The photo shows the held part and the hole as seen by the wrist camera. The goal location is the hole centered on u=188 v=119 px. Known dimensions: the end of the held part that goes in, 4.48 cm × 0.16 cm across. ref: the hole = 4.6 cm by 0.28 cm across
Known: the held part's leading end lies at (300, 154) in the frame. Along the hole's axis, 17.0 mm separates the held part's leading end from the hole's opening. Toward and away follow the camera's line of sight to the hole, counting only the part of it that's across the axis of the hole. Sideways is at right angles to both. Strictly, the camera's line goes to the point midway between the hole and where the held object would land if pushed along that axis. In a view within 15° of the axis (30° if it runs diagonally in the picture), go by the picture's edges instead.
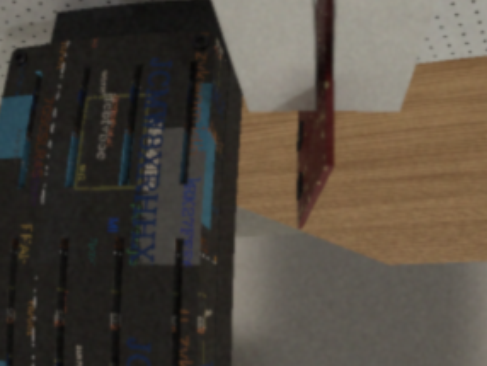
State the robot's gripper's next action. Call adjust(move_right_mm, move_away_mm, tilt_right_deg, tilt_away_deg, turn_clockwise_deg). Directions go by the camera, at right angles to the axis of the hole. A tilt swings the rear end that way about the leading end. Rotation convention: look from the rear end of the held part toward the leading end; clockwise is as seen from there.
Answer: adjust(-28.2, 33.5, -6, 4, 1)
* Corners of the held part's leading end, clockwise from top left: (298, 86), (303, 87), (302, 228), (296, 228)
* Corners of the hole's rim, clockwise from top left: (190, 60), (198, 60), (186, 183), (178, 183)
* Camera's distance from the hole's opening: 19.1 cm
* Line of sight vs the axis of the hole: 26 degrees
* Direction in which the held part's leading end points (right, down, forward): [-0.14, 0.11, 0.98]
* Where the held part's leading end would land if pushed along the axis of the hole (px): (302, 170)
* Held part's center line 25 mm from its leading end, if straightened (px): (296, 123)
